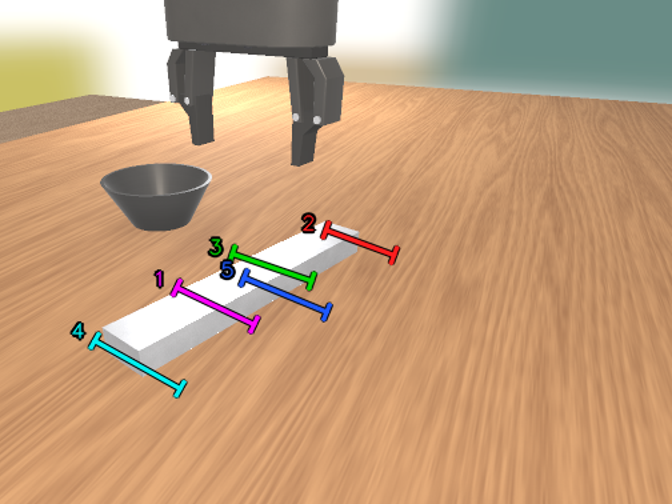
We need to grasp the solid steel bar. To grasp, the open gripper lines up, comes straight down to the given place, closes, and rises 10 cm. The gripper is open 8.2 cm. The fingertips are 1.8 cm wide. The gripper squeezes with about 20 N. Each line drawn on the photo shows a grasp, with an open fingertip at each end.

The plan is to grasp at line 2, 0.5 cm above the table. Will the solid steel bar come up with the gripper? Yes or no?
No
